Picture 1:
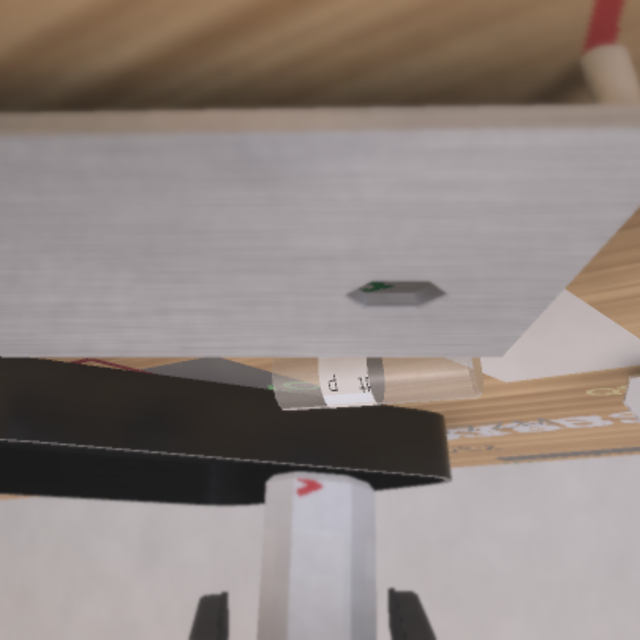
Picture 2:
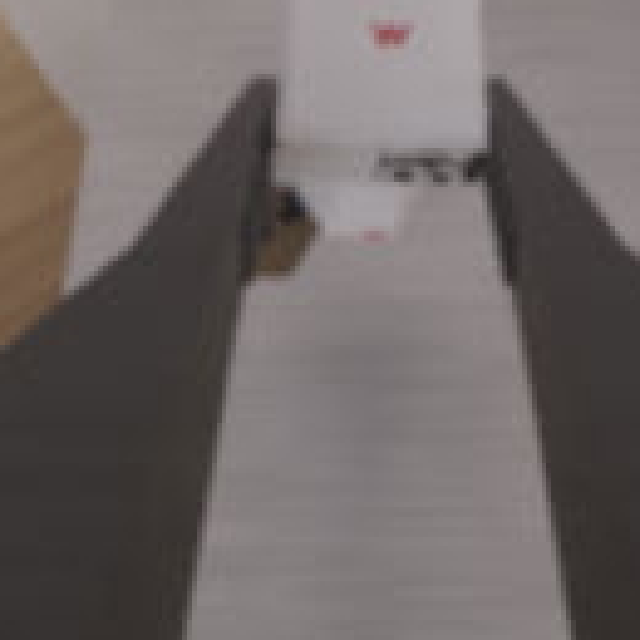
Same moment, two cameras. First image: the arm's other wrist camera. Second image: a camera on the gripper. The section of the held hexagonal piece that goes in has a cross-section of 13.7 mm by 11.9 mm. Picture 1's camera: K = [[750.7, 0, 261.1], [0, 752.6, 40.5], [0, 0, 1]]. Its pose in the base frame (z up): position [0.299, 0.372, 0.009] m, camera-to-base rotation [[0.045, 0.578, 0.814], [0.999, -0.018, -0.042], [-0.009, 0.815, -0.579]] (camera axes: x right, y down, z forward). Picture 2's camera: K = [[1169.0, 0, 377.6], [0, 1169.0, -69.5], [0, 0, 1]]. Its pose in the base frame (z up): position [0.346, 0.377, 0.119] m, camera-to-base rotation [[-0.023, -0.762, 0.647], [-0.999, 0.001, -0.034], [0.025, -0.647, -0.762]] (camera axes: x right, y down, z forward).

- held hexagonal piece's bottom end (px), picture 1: (320, 479)
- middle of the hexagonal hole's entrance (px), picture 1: (395, 296)
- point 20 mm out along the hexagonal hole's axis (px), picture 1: (409, 441)
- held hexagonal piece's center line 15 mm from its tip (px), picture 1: (317, 629)
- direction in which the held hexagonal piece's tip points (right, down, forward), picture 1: [0.08, -0.80, 0.59]
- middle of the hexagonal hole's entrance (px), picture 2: (261, 227)
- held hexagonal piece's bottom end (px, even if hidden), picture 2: (359, 191)
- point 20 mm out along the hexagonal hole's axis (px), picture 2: (252, 151)
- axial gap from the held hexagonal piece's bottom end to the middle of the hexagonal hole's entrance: 2.54 cm
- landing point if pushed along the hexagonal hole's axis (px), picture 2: (356, 284)
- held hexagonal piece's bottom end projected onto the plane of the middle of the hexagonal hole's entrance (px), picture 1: (314, 279)

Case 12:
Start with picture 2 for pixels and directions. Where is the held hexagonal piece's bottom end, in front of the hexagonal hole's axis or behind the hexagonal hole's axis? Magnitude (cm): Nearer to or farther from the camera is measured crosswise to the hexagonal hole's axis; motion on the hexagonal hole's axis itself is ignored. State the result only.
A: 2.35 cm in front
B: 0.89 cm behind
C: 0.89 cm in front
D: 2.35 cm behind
C

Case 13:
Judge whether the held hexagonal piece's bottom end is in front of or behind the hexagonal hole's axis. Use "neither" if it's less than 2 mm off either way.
in front

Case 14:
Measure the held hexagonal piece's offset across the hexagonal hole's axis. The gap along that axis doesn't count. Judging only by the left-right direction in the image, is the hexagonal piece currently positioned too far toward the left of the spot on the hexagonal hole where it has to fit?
No

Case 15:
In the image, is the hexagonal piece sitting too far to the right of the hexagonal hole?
Yes

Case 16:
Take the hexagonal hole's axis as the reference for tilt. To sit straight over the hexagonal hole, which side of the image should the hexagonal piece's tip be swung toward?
Right

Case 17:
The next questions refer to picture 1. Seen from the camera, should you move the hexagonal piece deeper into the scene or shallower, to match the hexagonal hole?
Deeper
